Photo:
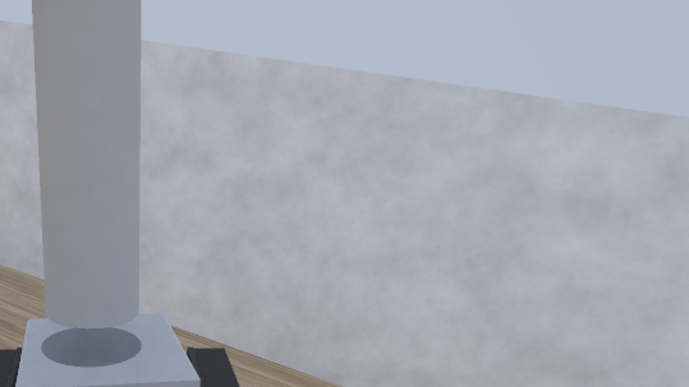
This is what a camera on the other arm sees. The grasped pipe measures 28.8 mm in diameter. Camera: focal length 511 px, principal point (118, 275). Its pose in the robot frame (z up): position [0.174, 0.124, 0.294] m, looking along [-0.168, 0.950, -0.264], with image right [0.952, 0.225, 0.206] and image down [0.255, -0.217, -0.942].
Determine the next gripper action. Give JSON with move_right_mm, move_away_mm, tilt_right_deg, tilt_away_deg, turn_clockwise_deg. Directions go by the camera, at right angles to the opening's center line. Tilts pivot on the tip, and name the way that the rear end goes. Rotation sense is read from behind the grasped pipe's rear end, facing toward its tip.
{"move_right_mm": -0.5, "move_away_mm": -0.9, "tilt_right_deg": 0, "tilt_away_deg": 0, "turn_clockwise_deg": 0}
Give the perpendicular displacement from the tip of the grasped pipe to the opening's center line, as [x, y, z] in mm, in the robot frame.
[-0.2, -1.0, -0.1]
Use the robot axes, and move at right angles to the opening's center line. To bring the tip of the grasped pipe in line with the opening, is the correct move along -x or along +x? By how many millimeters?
-x, 0.2 mm
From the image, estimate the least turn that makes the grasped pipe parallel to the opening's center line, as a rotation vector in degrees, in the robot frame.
[0, 0, 0]
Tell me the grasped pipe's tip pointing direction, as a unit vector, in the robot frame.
[0.20, 0.05, -0.98]
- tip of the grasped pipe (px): (92, 311)
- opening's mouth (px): (91, 344)
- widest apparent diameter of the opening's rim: 100 px
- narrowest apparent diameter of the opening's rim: 41 px
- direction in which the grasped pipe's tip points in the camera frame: [0.00, 0.96, 0.27]
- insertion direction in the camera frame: [0.00, 0.96, 0.28]
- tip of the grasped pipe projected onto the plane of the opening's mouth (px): (93, 343)
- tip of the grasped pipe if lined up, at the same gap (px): (90, 312)
